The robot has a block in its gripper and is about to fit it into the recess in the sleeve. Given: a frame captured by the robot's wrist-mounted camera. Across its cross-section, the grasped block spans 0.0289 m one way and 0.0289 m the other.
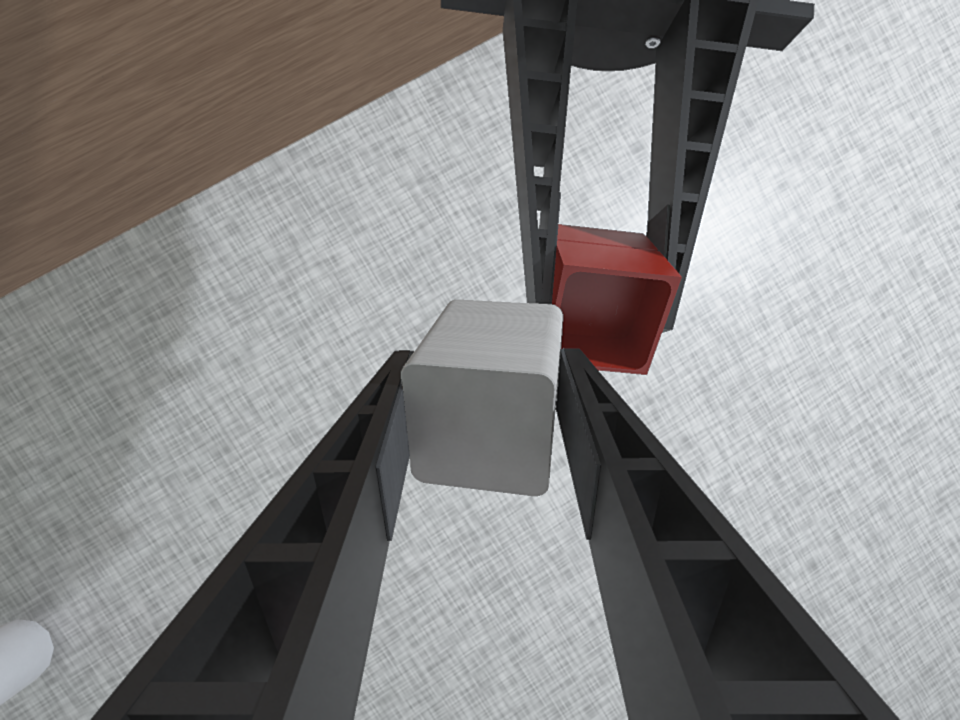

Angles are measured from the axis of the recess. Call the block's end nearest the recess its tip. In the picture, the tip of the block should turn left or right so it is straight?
left

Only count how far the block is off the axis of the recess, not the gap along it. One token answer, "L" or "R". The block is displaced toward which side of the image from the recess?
L

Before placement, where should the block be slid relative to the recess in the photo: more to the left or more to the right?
It should be slid more to the right.

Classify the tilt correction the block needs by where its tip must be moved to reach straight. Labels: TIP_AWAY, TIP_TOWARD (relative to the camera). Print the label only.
TIP_TOWARD

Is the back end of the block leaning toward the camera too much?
Yes

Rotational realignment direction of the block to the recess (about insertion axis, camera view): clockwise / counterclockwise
clockwise

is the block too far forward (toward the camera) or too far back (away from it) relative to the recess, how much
too far forward, 10 mm

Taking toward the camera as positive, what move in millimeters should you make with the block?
-10 mm

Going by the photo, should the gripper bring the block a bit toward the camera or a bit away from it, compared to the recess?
A bit away from the camera, 10 mm.
